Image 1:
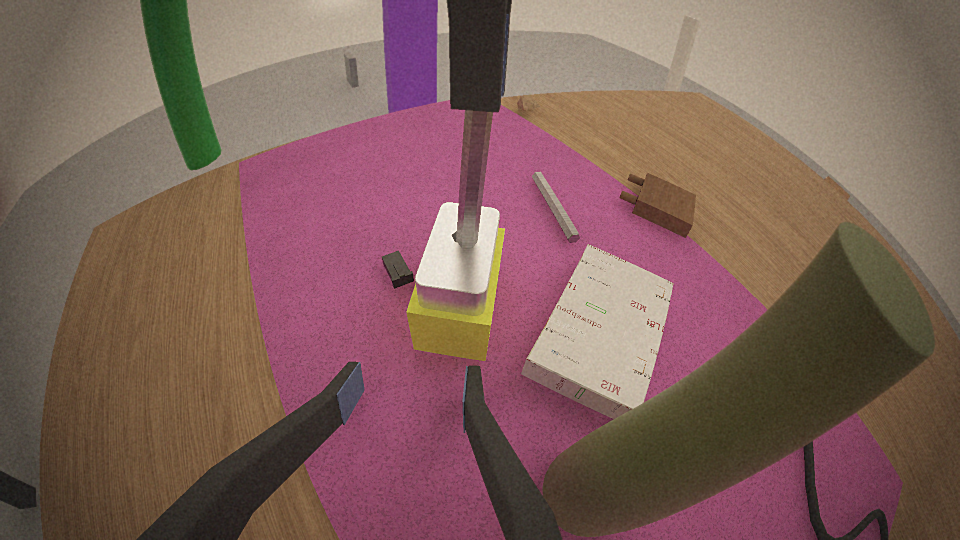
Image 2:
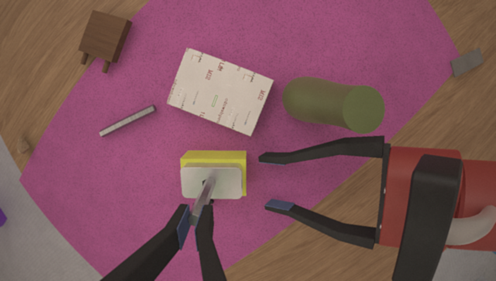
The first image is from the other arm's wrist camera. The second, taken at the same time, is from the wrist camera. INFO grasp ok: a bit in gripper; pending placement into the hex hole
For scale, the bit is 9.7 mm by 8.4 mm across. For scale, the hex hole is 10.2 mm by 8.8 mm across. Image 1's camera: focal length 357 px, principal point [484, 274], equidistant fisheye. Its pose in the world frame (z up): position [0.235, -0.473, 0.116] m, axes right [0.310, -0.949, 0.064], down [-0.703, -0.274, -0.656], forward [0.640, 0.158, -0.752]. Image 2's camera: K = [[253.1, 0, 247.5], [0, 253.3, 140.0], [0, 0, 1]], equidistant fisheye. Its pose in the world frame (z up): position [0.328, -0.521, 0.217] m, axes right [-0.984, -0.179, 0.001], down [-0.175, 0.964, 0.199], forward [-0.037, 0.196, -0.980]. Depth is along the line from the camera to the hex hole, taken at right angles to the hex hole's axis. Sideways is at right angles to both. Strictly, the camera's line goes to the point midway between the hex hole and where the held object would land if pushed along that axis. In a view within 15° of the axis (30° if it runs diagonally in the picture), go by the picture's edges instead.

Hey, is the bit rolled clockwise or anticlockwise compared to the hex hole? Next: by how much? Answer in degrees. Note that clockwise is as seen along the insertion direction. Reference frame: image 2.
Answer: 11° anticlockwise

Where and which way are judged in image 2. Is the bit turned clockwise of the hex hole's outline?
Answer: No.

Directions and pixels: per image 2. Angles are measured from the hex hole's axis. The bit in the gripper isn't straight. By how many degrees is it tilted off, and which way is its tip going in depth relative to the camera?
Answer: 2°, tip away from the camera

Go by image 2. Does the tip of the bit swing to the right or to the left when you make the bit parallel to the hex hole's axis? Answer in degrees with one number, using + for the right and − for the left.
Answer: -1

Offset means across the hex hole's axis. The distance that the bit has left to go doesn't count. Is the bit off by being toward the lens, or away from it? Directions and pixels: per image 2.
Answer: Toward the lens, 4.1 mm.

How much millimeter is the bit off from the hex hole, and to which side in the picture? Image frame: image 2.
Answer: 2.3 mm to the right

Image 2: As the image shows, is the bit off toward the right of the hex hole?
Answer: Yes
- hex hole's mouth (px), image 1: [462, 236]
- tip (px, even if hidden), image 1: [466, 242]
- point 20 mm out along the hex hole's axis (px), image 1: [462, 202]
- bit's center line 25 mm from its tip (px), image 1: [470, 198]
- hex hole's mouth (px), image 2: [207, 183]
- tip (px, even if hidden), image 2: [210, 181]
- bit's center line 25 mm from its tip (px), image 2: [206, 191]
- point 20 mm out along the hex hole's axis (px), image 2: [203, 192]
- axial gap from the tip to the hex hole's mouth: 0.3 mm
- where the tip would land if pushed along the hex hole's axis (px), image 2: [211, 181]
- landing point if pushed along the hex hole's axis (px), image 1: [466, 242]

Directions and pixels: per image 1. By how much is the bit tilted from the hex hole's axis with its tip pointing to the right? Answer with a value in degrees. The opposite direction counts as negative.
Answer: -2

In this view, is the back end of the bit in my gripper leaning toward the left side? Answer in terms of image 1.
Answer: No
